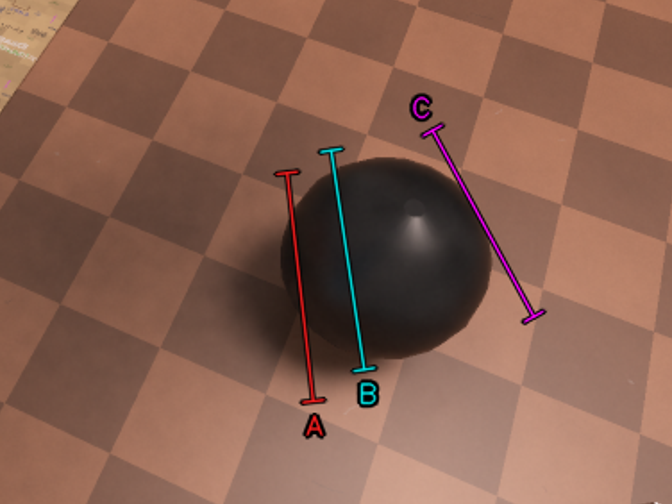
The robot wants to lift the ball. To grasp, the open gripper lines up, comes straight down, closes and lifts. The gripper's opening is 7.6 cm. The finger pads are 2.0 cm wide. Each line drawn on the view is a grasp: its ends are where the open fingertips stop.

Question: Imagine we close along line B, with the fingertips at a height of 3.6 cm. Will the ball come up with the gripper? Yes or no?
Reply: Yes
